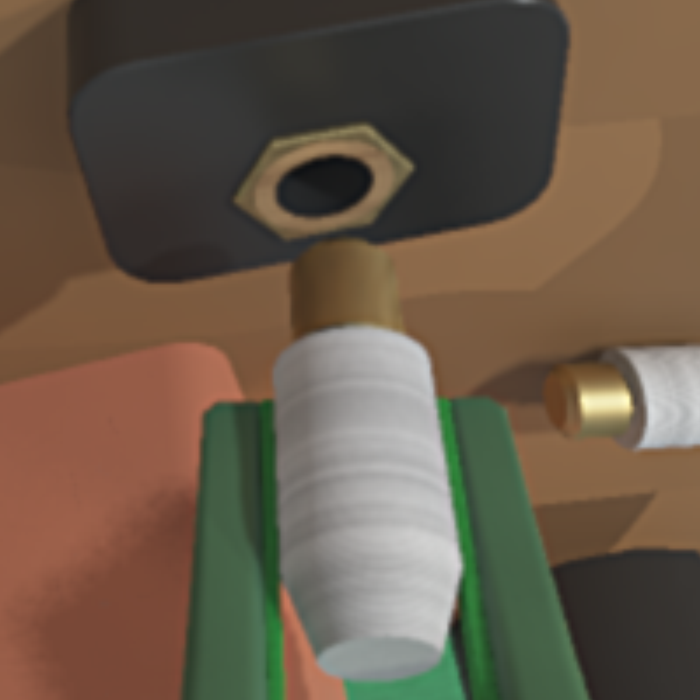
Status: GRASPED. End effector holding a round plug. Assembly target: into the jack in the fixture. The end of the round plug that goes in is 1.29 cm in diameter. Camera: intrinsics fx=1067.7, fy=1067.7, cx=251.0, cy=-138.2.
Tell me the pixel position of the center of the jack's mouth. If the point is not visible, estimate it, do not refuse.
[324, 187]
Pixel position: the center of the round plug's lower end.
[340, 258]
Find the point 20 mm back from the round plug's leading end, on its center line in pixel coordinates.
[356, 424]
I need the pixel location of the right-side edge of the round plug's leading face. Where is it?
[376, 254]
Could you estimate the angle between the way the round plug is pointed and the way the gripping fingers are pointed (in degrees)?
0.0
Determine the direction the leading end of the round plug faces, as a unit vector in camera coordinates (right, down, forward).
[-0.02, -0.59, 0.81]
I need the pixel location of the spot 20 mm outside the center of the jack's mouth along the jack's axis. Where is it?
[359, 333]
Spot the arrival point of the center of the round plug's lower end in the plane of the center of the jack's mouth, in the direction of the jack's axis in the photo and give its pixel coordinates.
[324, 192]
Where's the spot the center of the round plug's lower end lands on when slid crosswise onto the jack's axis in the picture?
[340, 254]
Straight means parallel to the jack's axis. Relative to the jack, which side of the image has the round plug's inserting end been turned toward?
Right
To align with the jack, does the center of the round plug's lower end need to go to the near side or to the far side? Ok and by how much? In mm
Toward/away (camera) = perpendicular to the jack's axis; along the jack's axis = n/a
1.0 mm to the near side
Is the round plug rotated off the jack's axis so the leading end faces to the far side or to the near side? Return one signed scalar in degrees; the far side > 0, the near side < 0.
2.0
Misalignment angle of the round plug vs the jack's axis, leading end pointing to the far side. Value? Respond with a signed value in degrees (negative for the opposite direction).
2.0
